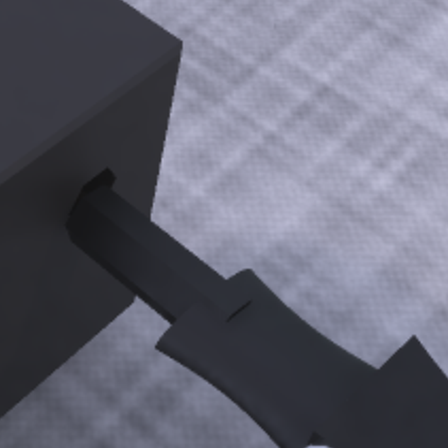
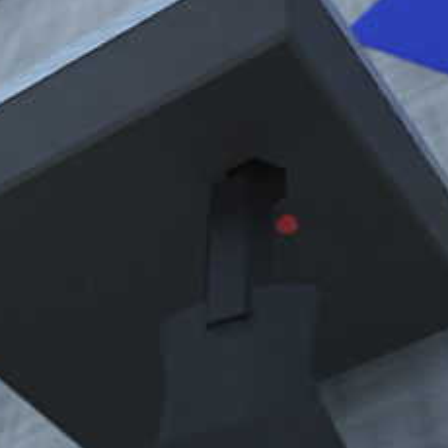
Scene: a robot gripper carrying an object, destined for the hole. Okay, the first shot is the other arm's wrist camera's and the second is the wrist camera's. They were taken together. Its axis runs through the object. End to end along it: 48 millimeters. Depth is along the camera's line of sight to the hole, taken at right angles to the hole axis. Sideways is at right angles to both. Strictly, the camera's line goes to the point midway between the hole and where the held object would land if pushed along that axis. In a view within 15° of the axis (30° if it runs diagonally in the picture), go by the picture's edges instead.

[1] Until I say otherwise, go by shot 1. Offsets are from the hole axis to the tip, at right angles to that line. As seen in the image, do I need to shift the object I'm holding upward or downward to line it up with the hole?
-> upward

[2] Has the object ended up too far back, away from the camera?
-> No

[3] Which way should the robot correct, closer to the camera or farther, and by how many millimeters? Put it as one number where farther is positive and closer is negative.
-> +1.0 mm

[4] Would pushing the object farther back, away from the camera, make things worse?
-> No

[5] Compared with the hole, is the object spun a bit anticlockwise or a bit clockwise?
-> clockwise

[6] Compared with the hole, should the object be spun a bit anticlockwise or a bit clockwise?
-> anticlockwise
